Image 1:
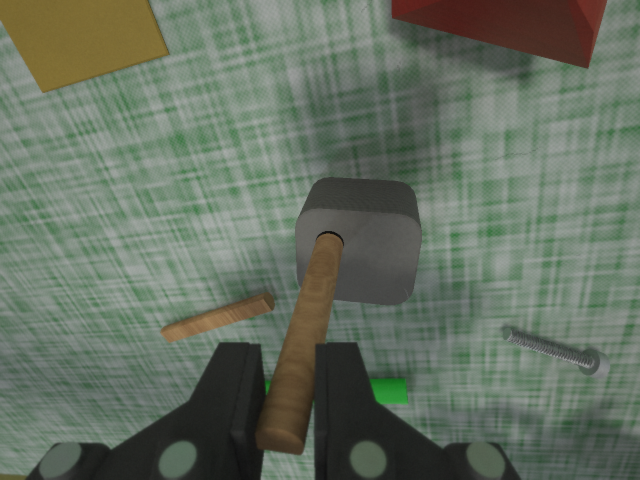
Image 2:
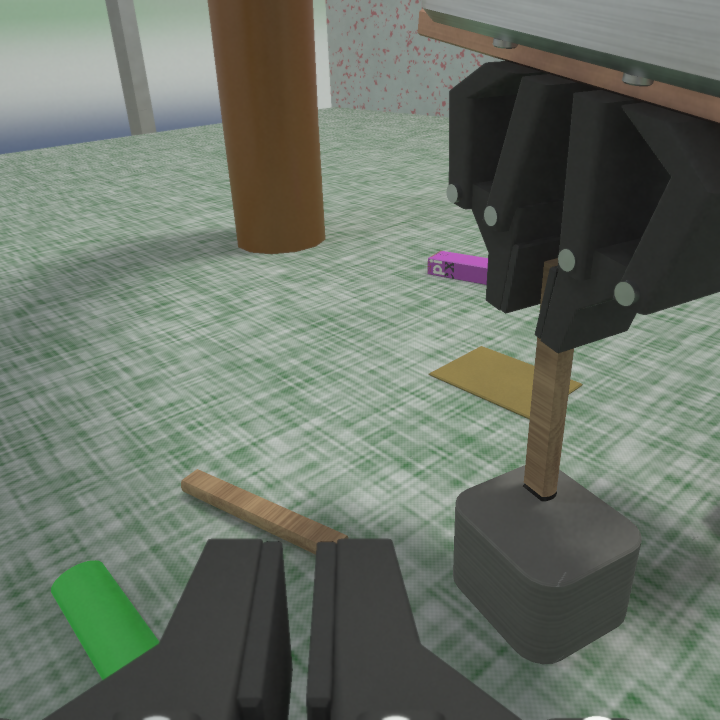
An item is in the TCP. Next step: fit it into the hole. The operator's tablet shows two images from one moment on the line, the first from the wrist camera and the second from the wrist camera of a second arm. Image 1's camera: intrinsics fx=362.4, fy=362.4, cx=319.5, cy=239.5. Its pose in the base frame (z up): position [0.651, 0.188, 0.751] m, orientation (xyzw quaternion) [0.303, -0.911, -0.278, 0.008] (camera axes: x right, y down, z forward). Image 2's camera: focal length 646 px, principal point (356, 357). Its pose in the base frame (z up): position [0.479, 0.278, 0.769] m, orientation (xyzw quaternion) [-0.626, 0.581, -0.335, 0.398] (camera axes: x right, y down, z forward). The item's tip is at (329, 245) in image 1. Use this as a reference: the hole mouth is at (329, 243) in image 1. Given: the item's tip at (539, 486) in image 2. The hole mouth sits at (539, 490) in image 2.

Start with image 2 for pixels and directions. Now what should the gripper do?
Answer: It's lined up and straight, so slide it straight in.
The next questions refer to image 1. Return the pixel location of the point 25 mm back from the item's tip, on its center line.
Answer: (316, 295)
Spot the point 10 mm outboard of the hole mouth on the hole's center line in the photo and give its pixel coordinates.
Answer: (325, 260)
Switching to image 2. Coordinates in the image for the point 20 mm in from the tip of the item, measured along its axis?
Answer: (546, 426)
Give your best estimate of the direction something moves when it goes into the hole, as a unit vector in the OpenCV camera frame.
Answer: [0.04, 0.89, 0.46]
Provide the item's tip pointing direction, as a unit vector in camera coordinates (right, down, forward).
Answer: [0.04, 0.89, 0.46]
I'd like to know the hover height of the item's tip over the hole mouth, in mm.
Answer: 1
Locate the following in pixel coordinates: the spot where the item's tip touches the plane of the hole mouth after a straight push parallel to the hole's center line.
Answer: (539, 490)
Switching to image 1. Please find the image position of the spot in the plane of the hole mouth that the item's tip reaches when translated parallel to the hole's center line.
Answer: (329, 243)
